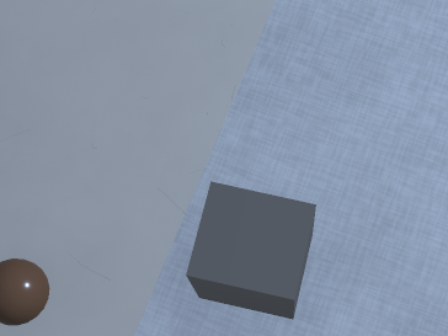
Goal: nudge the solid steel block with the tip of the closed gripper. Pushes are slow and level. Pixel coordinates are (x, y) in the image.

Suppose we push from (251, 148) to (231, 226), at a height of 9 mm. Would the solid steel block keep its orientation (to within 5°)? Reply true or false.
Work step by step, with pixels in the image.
In the image, it goes mostly down.
The center of mass is at (254, 254). Projected to the push's height, it's at (255, 263).
The push's line passes left of the center of mass.
Pushing down, left of the center of mass, turns it counterclockwise.
Answer: false
